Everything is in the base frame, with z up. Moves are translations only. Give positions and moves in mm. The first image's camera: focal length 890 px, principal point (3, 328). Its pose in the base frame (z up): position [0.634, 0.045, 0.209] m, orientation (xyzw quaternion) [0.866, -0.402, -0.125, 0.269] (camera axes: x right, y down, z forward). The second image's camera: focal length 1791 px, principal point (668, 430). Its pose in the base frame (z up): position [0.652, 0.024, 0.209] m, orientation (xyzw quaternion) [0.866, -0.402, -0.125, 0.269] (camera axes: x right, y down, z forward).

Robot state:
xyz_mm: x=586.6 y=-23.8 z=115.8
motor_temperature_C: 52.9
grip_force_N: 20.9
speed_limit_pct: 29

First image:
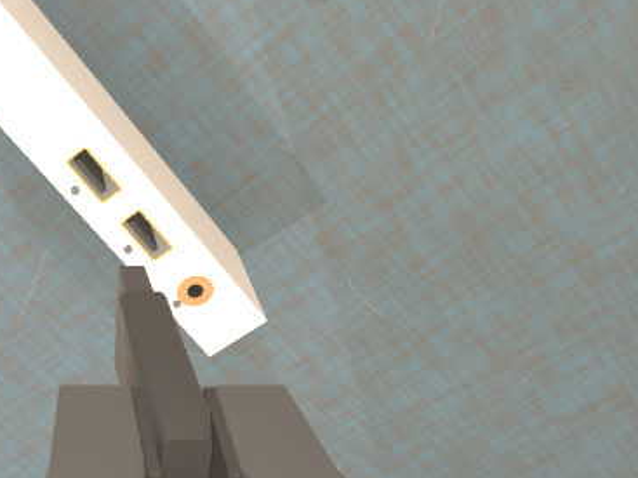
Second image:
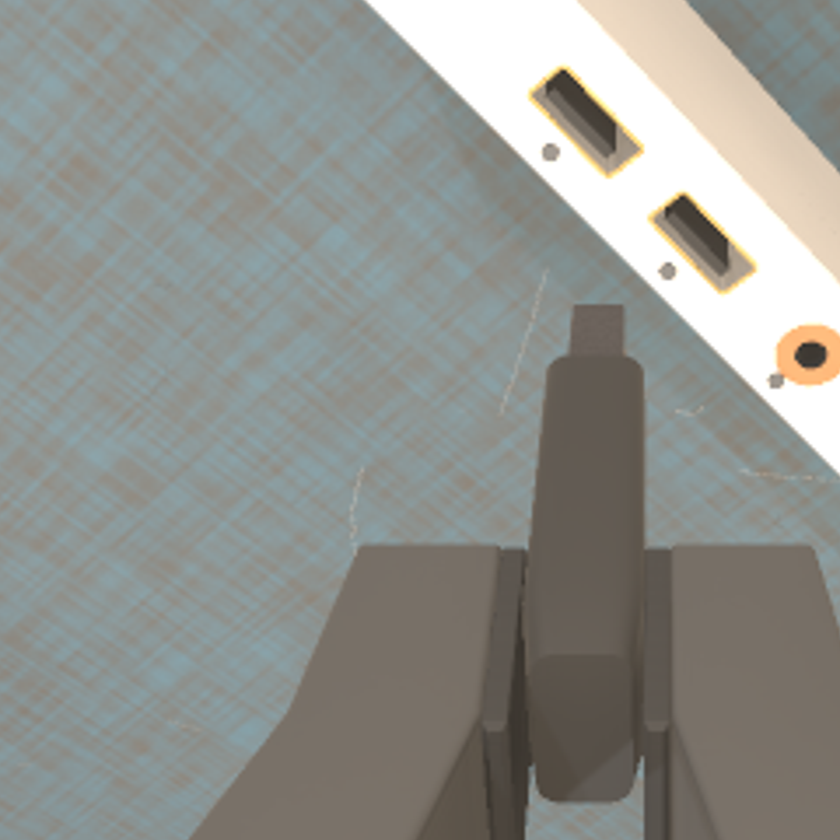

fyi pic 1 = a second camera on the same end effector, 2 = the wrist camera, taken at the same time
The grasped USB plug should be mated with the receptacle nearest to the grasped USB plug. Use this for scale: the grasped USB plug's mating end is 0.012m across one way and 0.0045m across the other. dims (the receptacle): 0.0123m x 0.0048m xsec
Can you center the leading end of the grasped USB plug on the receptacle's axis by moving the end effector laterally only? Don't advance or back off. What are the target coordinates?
x=587.2 y=-19.7 z=115.8

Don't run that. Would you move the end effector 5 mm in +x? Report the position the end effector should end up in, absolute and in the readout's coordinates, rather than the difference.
x=591.6 y=-23.8 z=115.8
